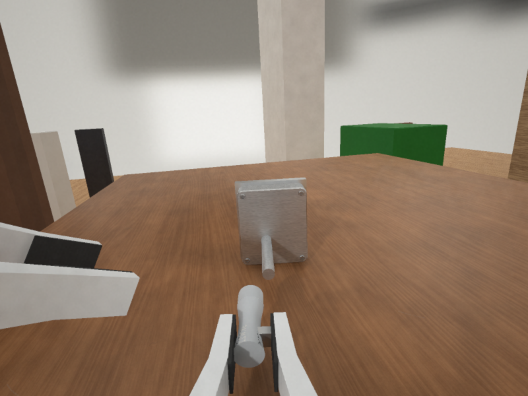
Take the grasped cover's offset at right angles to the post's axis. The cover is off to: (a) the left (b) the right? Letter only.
a

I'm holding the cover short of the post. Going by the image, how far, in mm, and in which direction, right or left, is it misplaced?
12.7 mm, left

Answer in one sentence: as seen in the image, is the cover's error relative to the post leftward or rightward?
Its error is leftward.
